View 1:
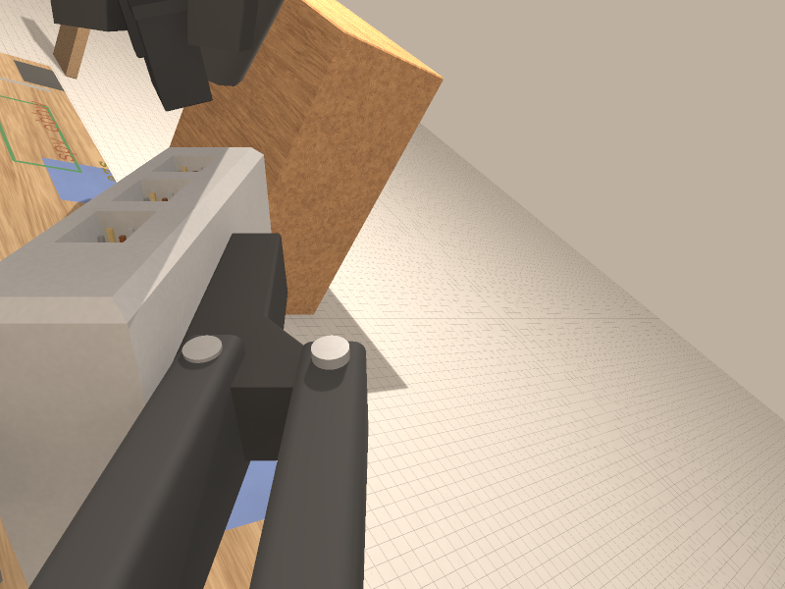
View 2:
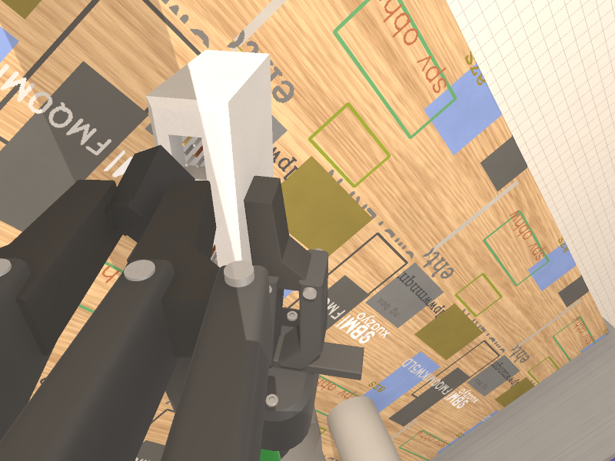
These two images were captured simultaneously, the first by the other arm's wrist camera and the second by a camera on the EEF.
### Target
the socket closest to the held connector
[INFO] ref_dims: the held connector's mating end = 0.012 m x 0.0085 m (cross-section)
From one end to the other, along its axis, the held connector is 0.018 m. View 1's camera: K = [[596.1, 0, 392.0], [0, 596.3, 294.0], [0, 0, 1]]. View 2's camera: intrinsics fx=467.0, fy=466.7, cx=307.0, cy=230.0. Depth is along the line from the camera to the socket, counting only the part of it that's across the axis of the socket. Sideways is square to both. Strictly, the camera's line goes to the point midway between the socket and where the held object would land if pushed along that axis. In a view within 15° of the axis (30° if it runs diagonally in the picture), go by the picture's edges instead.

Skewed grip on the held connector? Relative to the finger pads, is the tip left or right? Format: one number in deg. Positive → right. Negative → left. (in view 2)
+9

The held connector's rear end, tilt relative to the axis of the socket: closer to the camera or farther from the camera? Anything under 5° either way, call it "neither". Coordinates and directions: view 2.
Farther

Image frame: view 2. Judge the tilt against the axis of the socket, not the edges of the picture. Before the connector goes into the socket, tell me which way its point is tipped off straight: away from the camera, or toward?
Toward

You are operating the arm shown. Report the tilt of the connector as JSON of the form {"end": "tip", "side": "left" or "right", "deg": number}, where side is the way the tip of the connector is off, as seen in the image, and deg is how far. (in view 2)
{"end": "tip", "side": "left", "deg": 12}

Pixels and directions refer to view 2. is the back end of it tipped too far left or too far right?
right

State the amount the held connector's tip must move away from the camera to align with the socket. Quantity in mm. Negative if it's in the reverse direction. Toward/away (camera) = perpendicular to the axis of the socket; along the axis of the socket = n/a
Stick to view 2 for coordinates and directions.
+2.9

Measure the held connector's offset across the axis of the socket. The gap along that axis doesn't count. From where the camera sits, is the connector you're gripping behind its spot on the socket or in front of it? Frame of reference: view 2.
In front

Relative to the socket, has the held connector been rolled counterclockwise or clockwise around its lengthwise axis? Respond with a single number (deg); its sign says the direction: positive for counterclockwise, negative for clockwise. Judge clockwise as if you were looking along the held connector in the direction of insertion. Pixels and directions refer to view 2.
+27

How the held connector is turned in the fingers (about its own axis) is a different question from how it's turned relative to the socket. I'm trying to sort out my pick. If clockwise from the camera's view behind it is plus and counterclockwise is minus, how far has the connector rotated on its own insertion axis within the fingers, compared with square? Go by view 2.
-29°

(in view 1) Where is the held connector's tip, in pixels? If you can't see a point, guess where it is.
(182, 92)

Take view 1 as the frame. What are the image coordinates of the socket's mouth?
(186, 163)

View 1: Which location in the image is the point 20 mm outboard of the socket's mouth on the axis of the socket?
(168, 48)

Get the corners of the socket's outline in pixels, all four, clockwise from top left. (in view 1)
(150, 171), (173, 155), (218, 155), (200, 171)

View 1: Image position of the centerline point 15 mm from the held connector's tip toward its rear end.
(158, 8)

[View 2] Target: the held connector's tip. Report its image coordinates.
(165, 165)

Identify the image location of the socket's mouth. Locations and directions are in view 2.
(188, 158)

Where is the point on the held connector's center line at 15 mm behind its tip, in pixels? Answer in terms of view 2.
(142, 216)

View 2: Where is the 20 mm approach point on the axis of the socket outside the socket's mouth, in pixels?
(155, 197)

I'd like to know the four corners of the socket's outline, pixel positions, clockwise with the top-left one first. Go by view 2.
(168, 134), (201, 137), (207, 180), (175, 177)

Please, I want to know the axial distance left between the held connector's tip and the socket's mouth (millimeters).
12.1 mm

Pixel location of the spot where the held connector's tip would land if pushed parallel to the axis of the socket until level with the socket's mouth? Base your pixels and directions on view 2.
(185, 143)

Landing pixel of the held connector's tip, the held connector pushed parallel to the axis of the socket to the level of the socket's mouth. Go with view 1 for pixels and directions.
(191, 157)

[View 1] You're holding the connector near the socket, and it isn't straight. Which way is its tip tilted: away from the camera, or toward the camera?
away

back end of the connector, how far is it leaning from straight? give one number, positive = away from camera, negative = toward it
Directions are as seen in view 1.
-19°
